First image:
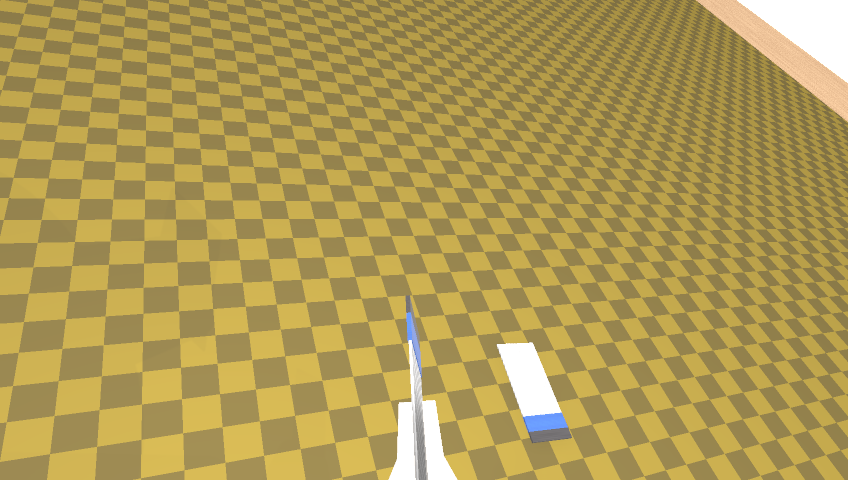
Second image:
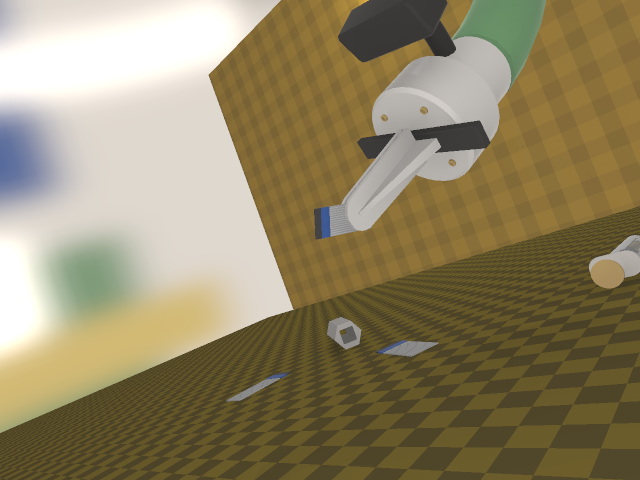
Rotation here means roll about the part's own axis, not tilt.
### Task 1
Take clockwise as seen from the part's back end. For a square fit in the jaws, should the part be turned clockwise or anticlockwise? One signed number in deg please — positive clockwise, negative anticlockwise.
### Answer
5.1

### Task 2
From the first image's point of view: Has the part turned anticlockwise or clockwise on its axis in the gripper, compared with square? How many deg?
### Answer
5.1° anticlockwise

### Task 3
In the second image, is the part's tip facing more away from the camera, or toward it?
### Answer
Toward
